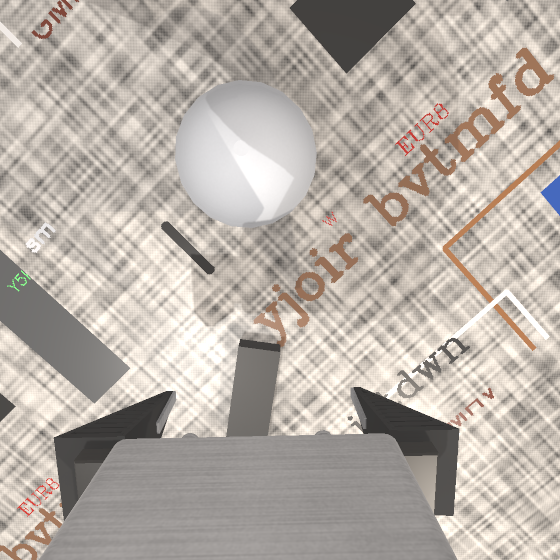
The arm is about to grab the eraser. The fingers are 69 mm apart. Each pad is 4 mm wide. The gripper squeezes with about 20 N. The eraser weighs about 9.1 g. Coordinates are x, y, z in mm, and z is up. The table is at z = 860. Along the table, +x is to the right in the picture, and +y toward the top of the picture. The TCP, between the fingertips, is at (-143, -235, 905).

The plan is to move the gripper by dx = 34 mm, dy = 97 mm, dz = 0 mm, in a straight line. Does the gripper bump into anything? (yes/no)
yes

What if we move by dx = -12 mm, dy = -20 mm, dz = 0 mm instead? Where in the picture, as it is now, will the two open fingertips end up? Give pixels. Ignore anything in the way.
(147, 441) and (318, 437)

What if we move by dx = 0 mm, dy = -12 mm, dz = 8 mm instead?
(172, 435) and (353, 431)
